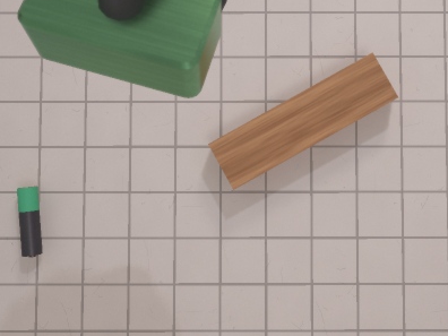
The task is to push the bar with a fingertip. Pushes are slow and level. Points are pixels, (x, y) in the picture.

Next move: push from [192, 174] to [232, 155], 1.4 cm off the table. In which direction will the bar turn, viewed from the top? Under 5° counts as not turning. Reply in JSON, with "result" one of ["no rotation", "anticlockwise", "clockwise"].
{"result": "no rotation"}
